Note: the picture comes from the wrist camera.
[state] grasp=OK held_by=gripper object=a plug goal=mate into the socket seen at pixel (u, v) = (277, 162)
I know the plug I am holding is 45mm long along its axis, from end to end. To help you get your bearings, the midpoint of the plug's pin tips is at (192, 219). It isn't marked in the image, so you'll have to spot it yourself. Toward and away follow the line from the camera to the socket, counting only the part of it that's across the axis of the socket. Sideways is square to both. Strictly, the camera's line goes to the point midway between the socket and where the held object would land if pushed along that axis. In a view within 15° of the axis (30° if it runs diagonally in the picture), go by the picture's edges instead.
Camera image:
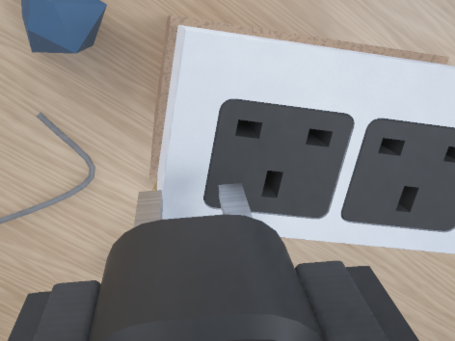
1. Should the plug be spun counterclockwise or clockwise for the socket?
Clockwise

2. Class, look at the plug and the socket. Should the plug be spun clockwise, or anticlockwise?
clockwise

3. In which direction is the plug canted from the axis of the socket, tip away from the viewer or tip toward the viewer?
Toward

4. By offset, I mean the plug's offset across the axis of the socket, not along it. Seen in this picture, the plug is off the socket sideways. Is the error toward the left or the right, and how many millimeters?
Toward the left, 29.9 mm

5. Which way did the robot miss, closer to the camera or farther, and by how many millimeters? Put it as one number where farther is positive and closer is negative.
+1.6 mm

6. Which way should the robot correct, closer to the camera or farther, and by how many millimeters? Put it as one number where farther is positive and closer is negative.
-1.6 mm

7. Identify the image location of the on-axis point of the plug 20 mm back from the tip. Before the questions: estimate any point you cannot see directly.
(197, 278)

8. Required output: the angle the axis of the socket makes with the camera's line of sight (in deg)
31

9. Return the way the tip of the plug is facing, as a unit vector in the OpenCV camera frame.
[-0.03, -0.39, 0.92]

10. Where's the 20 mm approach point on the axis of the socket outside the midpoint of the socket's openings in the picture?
(303, 195)

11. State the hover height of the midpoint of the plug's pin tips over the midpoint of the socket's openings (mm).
8.8

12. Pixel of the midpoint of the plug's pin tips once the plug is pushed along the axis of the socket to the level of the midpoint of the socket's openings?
(190, 203)

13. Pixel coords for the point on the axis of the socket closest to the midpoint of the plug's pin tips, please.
(287, 175)

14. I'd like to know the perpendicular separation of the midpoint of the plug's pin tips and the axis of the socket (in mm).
29.9

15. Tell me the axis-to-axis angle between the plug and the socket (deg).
8
